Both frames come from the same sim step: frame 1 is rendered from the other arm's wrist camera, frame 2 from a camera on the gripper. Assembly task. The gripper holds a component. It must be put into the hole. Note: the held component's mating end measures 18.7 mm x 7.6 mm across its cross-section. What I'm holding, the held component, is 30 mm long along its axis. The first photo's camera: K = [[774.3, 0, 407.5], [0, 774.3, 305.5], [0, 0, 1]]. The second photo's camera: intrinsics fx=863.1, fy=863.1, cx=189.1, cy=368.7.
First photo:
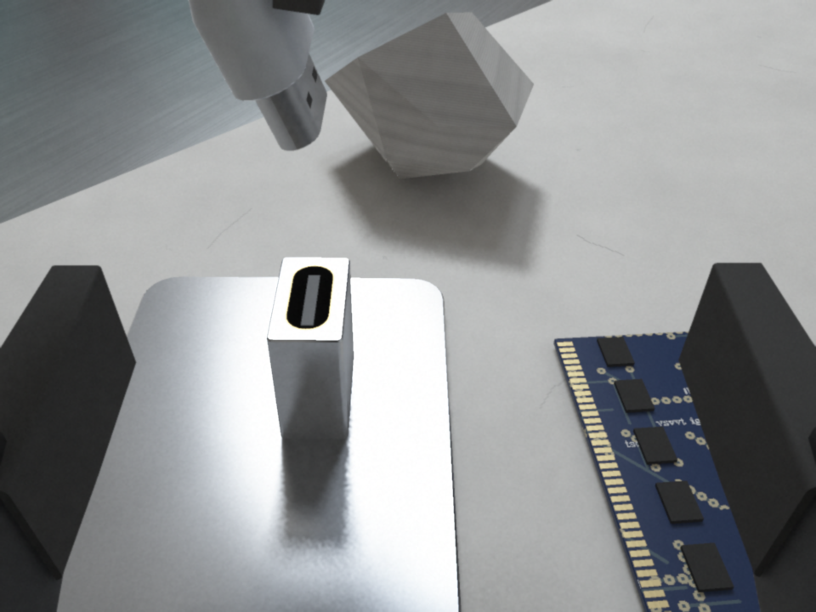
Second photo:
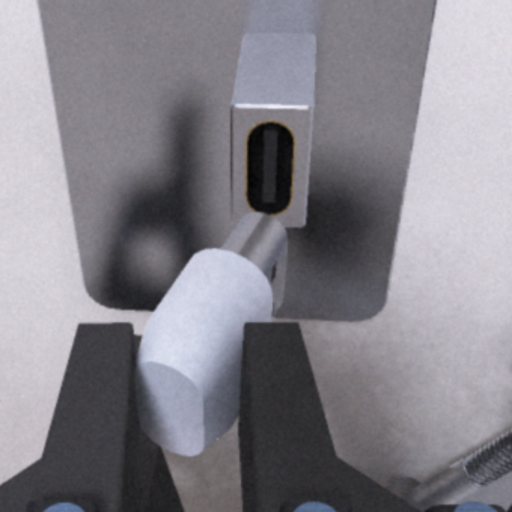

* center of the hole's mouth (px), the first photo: [310, 296]
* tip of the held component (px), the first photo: [304, 119]
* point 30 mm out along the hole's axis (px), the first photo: [298, 160]
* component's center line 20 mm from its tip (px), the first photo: [251, 12]
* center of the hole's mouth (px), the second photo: [269, 170]
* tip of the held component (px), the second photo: [262, 261]
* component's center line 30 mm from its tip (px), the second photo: [170, 409]
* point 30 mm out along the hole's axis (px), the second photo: [258, 276]
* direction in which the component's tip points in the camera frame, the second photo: [0.44, -0.70, 0.56]
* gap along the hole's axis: 34.3 mm
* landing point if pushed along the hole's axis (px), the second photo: [274, 138]
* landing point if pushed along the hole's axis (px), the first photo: [317, 275]
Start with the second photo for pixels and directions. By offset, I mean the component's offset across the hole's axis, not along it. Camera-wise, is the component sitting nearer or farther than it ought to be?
nearer
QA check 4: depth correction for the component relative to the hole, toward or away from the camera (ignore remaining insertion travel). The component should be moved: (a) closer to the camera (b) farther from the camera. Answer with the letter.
b
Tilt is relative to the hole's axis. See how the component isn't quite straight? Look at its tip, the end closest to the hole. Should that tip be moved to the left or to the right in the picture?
Left
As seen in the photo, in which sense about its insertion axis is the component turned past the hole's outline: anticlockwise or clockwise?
clockwise
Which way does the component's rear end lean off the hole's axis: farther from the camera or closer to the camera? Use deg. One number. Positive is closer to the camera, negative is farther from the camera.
-5
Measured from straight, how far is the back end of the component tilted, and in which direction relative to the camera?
5°, away from the camera
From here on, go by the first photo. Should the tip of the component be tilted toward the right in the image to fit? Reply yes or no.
no
